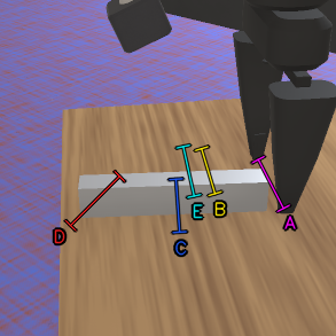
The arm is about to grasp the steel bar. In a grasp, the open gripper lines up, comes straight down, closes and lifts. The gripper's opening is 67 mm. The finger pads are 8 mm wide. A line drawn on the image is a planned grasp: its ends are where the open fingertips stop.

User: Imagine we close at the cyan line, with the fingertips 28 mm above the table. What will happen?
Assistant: The fingers miss it, and close on air.
